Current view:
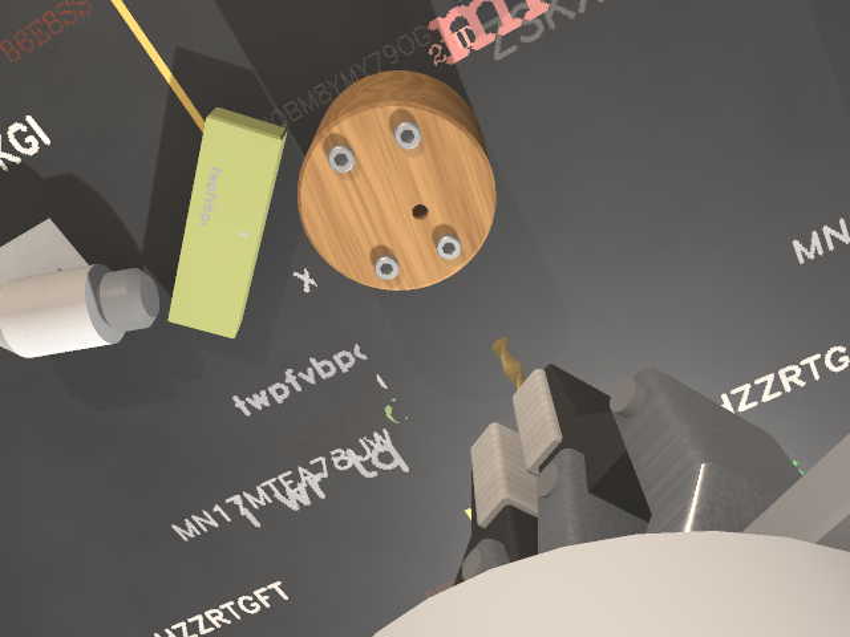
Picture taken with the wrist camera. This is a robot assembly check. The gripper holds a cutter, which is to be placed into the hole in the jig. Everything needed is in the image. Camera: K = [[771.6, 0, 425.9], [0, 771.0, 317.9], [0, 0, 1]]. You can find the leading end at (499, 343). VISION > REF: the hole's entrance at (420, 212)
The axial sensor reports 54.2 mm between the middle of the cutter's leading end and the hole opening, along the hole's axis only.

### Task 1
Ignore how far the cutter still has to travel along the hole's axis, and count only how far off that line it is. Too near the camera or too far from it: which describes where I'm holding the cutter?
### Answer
Too far from it.

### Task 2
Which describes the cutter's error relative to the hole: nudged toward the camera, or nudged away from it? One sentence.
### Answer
It's nudged away from the camera.

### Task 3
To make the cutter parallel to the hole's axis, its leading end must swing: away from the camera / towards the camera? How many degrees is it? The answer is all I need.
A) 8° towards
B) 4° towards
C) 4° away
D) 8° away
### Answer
C

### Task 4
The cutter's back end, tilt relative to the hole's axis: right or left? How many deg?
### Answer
Right, 12°

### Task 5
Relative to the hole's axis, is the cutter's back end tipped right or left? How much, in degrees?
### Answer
Right, 12°

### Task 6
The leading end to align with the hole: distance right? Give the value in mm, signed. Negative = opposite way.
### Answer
-14.9
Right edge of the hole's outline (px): (428, 211)
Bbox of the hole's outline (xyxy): [412, 204, 428, 219]
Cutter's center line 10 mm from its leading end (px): (515, 371)
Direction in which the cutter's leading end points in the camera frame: [-0.21, -0.50, 0.84]
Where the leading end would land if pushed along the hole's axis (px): (480, 239)
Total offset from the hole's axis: 17.5 mm
